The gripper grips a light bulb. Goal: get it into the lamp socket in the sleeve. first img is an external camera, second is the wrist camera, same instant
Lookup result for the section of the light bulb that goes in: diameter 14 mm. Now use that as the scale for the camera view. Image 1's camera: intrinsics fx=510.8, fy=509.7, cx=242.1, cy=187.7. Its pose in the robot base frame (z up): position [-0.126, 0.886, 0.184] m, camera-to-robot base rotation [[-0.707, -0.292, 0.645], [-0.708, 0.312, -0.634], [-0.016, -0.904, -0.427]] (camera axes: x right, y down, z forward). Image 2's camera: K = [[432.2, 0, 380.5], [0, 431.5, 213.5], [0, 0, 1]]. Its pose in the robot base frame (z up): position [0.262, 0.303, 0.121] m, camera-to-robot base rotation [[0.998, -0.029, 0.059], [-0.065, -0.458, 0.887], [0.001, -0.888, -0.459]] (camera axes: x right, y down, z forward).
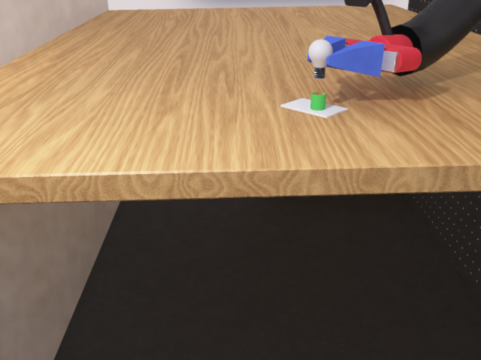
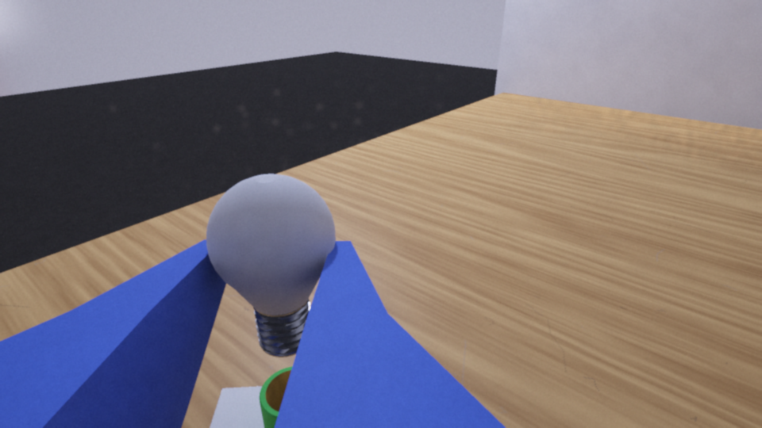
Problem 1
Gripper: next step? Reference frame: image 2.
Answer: It's lined up and straight, so slide it straight in.

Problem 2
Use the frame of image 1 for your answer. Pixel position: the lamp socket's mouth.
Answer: [318, 93]

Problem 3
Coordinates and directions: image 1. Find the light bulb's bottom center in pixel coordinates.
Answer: [319, 78]

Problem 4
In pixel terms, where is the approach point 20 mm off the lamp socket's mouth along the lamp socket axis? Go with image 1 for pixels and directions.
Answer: [319, 77]

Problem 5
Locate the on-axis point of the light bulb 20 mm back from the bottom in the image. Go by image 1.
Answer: [320, 61]

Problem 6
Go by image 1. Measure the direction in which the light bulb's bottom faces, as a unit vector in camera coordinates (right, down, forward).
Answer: [0.02, 0.90, 0.43]

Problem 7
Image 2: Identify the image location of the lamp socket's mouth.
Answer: [292, 390]

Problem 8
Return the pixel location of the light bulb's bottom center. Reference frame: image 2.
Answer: [286, 339]

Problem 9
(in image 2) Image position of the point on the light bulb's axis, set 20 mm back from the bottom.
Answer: [278, 276]

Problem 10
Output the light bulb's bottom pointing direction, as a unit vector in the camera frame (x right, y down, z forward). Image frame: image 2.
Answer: [0.00, 0.89, 0.46]

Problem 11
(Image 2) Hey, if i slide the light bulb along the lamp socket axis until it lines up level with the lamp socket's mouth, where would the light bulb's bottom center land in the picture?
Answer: [293, 389]

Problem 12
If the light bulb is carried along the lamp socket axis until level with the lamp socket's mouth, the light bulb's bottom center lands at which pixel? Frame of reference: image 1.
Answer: [318, 93]
